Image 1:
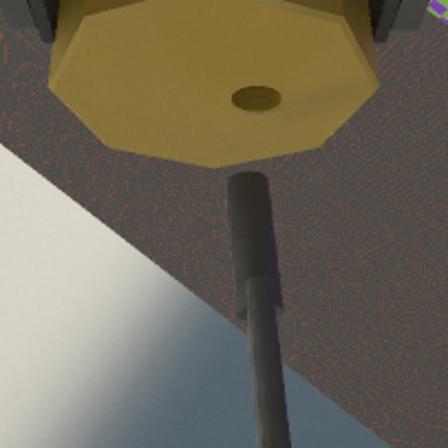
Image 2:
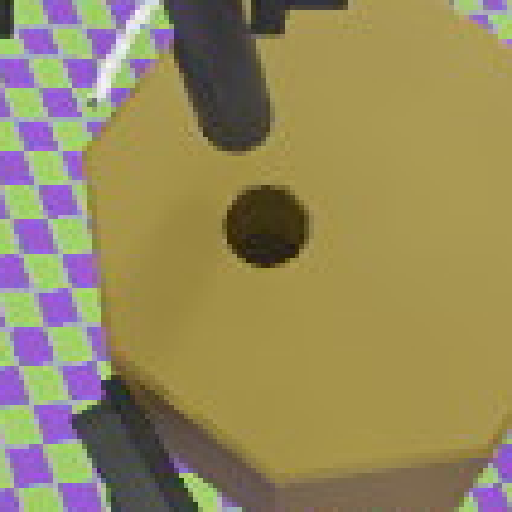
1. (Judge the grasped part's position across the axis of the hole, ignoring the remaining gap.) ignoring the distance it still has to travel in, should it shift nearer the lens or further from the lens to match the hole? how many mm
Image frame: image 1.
nearer the lens, 7.2 mm
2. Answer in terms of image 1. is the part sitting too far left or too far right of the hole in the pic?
too far left
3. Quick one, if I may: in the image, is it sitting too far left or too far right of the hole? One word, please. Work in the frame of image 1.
left
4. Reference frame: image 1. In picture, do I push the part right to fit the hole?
Yes
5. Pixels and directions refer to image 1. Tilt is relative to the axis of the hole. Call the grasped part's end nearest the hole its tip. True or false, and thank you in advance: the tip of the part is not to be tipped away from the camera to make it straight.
False
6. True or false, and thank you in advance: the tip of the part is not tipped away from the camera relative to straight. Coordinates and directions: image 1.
True
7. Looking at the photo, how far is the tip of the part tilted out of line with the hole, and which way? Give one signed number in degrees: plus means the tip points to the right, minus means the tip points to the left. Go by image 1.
-4°
